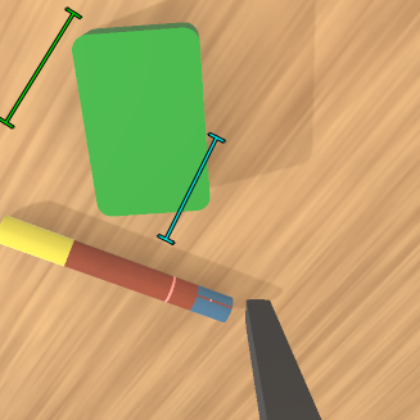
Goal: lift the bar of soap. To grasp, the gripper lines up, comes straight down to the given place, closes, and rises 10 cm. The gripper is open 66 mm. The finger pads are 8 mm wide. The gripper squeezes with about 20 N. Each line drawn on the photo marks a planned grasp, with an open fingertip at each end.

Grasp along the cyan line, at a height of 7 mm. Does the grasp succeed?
No
